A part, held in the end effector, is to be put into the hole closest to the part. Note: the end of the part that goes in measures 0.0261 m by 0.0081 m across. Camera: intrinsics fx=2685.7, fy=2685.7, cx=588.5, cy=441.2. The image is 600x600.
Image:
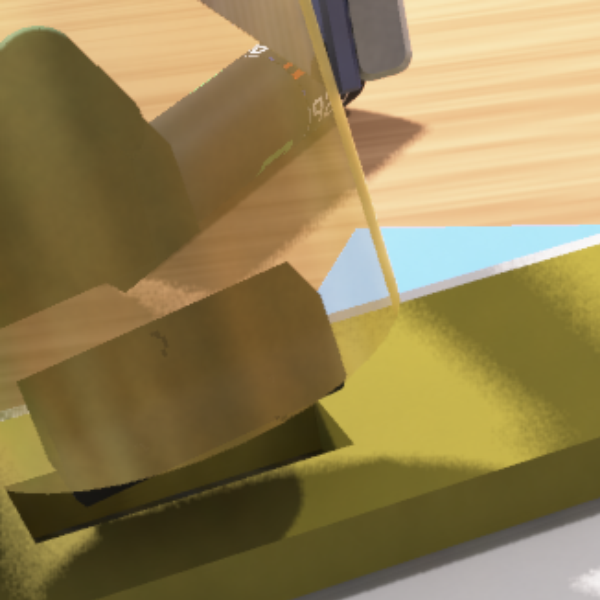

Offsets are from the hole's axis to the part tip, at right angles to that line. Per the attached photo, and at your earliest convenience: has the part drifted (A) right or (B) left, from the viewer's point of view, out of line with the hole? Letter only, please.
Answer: A

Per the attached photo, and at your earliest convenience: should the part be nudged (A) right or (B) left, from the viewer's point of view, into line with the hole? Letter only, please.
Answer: B

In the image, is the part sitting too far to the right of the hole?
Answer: Yes

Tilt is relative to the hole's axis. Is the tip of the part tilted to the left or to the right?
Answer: The tip is tilted to the right.

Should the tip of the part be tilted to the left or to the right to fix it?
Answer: The tip should be tilted to the left.

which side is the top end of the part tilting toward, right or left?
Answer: left

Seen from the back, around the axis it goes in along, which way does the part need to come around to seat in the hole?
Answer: Clockwise

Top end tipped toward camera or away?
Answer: toward

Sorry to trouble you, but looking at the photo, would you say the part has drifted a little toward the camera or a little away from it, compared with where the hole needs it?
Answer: toward

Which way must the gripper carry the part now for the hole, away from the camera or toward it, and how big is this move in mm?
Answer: Away from the camera, 3.3 mm.

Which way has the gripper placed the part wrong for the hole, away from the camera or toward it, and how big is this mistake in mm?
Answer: Toward the camera, 3.3 mm.
